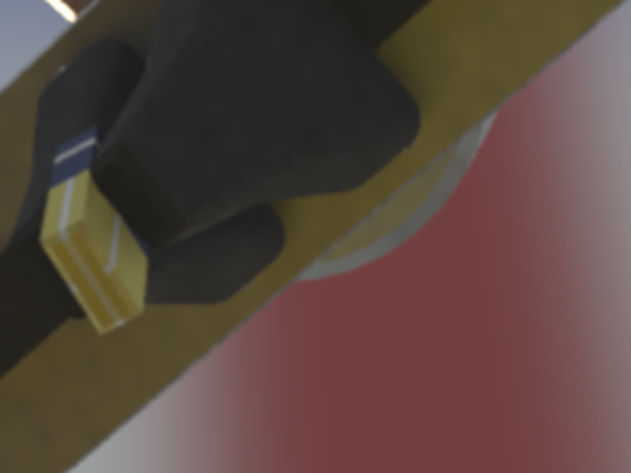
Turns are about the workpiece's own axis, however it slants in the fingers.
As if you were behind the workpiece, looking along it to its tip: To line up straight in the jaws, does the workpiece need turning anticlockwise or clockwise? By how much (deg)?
clockwise, 14°
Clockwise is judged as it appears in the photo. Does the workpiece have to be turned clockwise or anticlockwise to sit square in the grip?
anticlockwise
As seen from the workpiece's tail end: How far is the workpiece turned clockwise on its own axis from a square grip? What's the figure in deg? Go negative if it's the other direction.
-14
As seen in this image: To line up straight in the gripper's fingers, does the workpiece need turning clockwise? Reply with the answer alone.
no
